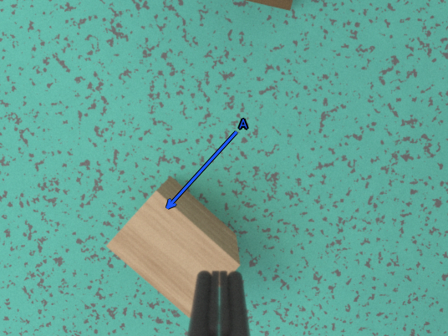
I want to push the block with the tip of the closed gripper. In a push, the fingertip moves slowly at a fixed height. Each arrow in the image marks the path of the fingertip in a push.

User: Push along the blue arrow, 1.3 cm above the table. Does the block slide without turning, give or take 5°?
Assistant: No
